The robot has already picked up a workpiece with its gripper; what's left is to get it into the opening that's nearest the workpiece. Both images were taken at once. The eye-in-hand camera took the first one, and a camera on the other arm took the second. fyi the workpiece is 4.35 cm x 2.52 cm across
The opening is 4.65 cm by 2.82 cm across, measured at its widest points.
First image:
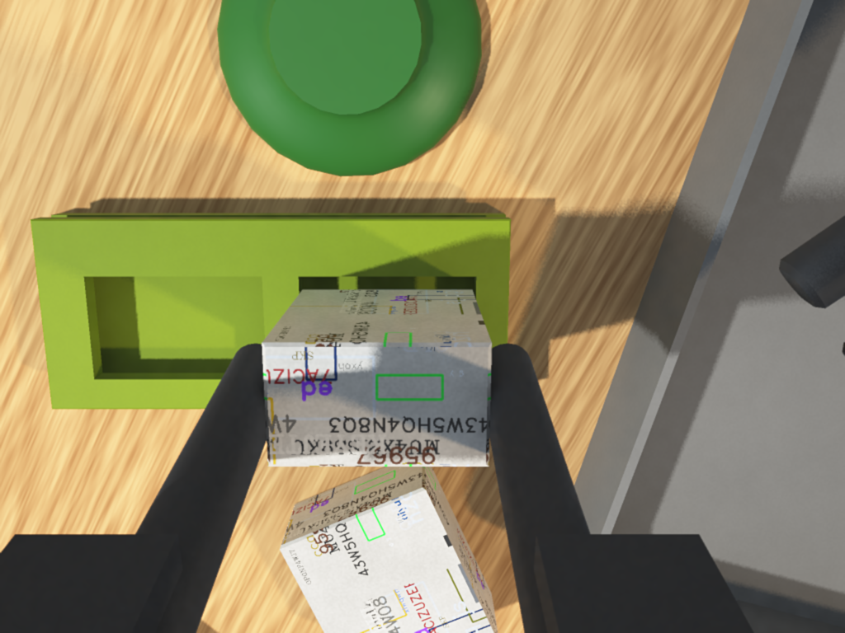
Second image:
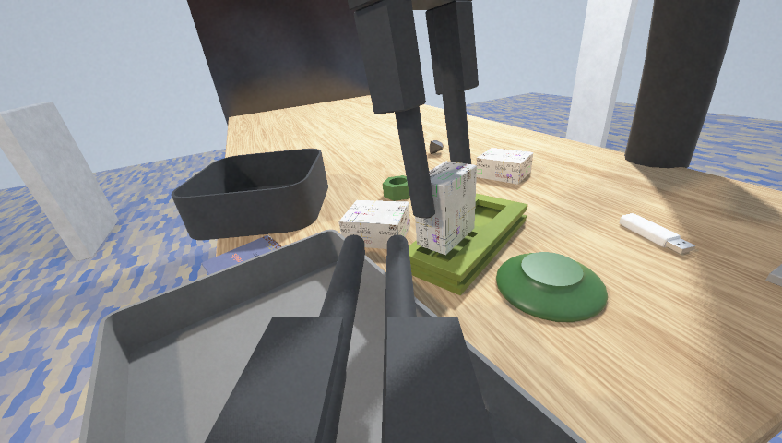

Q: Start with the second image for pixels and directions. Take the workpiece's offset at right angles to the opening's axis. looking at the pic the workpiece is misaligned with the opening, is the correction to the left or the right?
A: to the right

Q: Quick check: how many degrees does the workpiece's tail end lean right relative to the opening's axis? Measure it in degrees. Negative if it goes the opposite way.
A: 0

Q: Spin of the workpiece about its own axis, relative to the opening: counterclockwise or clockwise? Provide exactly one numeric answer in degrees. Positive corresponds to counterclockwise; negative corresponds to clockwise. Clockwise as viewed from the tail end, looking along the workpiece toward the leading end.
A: 0

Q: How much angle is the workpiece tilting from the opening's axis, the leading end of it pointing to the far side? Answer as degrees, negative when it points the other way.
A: 0

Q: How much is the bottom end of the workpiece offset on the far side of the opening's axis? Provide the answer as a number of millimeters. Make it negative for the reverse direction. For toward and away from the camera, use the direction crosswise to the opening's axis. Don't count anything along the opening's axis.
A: 0.5

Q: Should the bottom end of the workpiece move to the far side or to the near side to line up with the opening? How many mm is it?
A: Near side, 0.5 mm
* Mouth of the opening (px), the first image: (387, 328)
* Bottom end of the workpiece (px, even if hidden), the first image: (387, 336)
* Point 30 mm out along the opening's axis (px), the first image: (383, 360)
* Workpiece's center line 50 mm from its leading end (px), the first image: (378, 400)
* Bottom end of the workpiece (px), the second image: (446, 237)
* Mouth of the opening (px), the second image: (447, 241)
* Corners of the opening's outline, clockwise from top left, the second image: (415, 250), (447, 224), (478, 233), (448, 262)
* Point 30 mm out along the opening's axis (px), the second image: (447, 207)
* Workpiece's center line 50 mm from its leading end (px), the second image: (445, 176)
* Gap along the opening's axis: 3.7 mm
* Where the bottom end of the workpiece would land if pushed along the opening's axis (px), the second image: (446, 241)
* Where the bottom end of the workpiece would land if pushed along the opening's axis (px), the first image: (388, 333)
